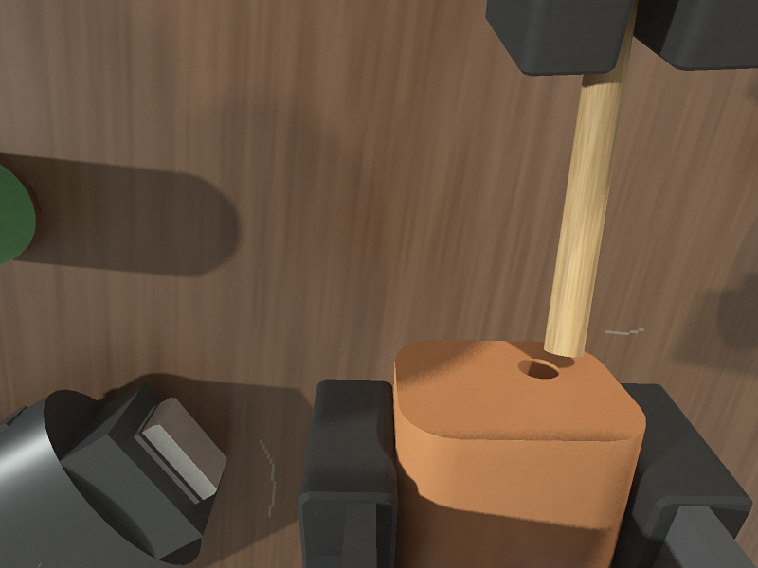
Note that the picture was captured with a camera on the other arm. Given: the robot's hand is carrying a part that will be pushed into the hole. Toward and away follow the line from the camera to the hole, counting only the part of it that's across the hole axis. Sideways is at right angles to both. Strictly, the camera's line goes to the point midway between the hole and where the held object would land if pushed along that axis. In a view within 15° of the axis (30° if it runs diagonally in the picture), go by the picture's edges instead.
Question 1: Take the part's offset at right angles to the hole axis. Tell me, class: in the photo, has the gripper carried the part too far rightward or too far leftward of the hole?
It has carried it too far rightward.
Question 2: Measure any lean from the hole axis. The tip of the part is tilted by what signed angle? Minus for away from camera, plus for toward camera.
+14°
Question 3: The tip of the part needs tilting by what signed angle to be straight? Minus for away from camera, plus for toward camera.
-14°
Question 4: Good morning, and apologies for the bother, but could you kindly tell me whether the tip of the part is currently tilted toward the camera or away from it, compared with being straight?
Toward
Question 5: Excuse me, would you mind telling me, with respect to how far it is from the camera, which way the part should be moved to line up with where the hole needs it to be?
Nearer the camera
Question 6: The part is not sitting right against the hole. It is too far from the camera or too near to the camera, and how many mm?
Too far from the camera, by 2.6 mm.
